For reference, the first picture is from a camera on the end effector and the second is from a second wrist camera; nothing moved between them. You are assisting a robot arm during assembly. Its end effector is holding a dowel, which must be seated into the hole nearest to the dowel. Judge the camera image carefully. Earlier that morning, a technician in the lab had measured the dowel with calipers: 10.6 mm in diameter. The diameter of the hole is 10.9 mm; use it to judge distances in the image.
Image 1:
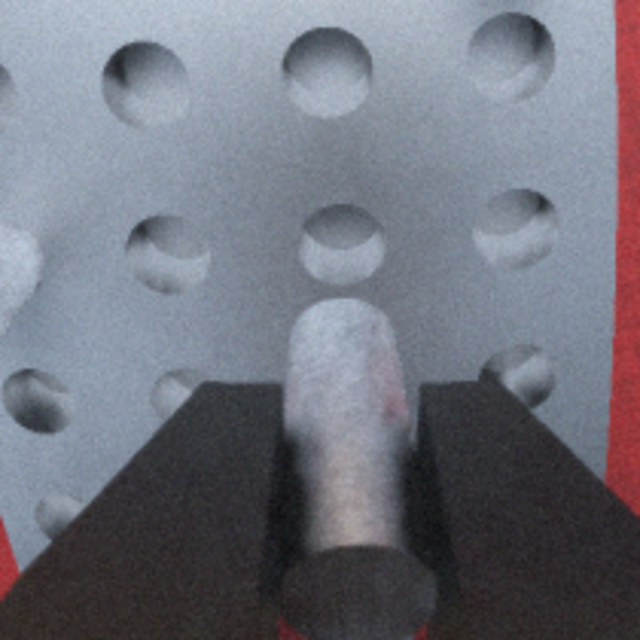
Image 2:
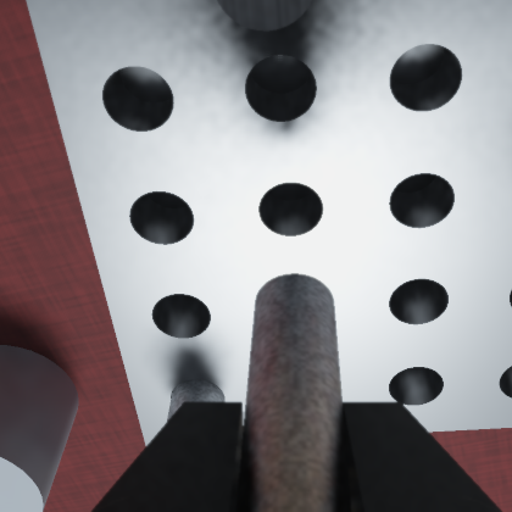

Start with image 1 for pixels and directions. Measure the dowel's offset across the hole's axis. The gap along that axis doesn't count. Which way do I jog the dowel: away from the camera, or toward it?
toward

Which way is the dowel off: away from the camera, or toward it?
away

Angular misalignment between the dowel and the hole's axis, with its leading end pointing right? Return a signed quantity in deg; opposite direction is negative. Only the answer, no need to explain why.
-1

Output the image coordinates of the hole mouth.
(341, 245)

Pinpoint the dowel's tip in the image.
(342, 345)

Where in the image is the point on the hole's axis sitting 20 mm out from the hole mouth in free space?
(342, 318)

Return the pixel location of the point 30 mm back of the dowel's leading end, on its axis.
(355, 550)

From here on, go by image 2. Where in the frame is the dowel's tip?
(294, 305)

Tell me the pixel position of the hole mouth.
(290, 209)

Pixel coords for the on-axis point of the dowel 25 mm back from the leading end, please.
(293, 480)

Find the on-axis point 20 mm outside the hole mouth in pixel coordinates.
(293, 290)

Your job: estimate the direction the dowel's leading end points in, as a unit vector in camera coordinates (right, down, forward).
[0.02, -0.45, 0.89]

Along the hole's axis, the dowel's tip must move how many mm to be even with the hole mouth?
24.1 mm

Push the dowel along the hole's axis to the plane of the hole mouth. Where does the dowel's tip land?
(291, 205)

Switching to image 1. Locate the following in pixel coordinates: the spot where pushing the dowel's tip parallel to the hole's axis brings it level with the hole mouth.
(340, 251)
